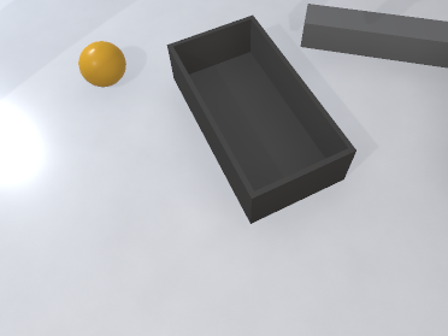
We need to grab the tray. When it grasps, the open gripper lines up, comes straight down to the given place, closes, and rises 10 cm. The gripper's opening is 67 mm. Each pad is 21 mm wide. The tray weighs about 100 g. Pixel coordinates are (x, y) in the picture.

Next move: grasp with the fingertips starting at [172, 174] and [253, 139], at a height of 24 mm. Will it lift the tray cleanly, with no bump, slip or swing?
Yes
